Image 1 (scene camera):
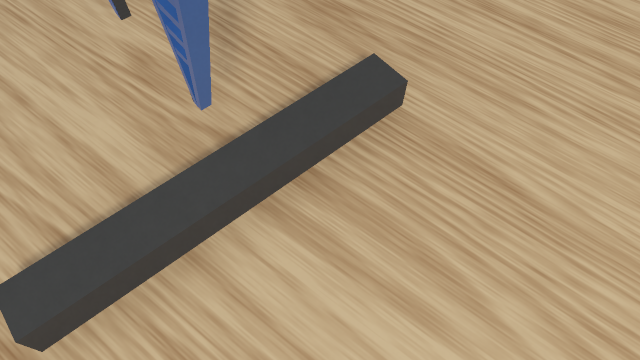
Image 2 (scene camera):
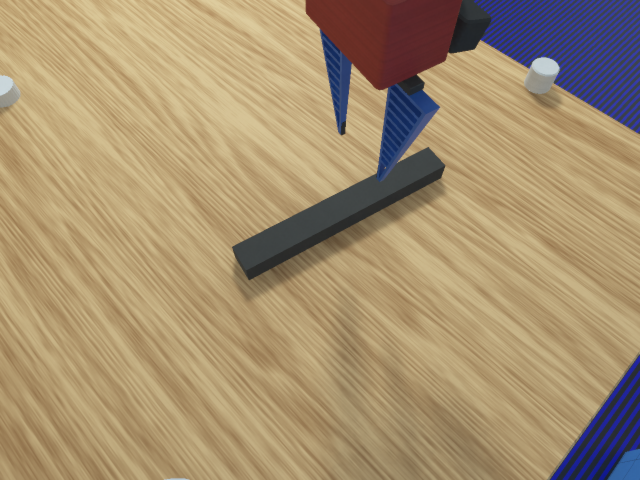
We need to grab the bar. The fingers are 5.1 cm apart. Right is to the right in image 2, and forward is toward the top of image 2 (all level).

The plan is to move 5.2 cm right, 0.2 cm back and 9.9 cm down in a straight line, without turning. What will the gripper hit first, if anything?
The bar
